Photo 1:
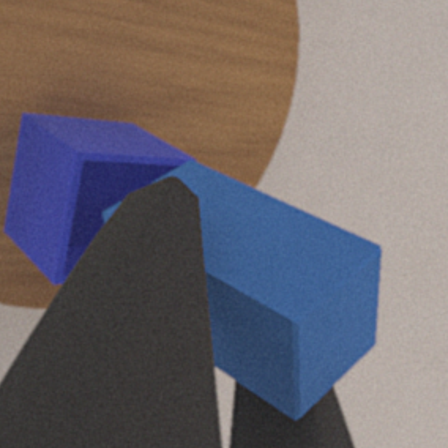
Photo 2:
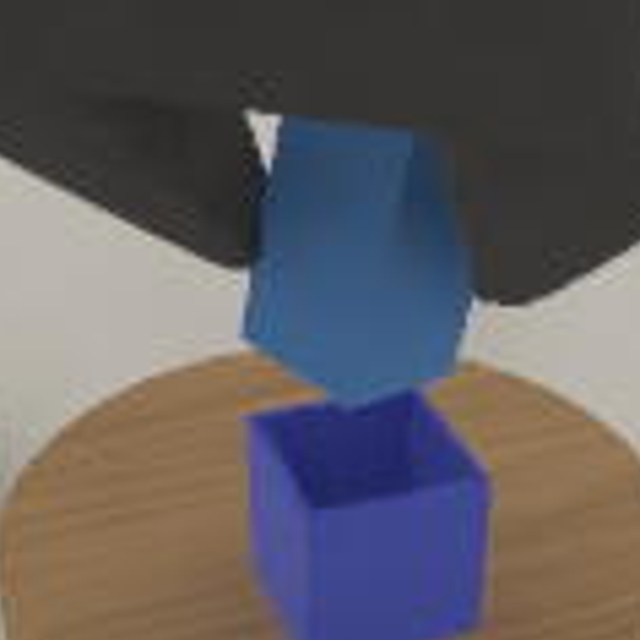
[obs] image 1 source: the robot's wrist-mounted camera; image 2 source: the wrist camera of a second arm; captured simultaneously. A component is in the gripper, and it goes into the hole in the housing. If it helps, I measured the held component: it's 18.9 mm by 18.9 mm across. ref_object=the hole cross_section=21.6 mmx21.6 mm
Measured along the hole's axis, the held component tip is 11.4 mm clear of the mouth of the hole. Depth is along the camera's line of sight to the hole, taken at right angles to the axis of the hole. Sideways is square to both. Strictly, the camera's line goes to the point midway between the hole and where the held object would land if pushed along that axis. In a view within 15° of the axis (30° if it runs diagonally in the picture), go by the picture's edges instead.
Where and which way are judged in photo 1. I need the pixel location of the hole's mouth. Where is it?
(127, 220)
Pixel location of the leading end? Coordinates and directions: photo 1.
(154, 231)
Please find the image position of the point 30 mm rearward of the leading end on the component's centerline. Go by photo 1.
(293, 309)
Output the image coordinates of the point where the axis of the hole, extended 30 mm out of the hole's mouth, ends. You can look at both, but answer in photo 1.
(222, 293)
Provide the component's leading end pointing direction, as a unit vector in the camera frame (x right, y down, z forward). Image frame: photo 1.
[-0.72, -0.37, 0.59]
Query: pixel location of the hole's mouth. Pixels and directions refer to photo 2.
(365, 446)
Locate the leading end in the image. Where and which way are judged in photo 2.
(346, 360)
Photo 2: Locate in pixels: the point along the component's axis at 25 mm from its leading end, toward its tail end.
(390, 167)
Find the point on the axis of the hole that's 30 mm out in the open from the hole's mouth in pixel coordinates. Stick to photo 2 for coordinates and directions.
(370, 228)
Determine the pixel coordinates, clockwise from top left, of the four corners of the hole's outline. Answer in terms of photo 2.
(259, 417), (412, 390), (477, 476), (312, 511)
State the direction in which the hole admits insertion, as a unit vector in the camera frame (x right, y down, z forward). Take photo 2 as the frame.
[-0.07, 0.82, 0.56]
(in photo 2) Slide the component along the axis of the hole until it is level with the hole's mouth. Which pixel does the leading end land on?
(345, 438)
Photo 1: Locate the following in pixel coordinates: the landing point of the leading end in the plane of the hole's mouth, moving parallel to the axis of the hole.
(121, 206)
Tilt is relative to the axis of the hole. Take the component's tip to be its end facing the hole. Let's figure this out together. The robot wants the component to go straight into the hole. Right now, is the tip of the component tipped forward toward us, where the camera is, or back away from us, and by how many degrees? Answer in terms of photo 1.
Forward toward us, 10 degrees.
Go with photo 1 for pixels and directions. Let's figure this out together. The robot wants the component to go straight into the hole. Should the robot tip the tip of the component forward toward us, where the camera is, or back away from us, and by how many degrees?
Back away from us, 10 degrees.
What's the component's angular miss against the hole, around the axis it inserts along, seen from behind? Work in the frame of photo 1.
26 degrees counterclockwise
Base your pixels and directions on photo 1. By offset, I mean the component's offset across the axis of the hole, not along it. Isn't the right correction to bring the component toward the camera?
No
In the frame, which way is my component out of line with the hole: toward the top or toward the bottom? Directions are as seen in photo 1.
top
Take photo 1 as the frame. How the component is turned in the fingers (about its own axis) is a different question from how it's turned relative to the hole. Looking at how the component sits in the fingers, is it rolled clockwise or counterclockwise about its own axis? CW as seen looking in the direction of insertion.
Clockwise
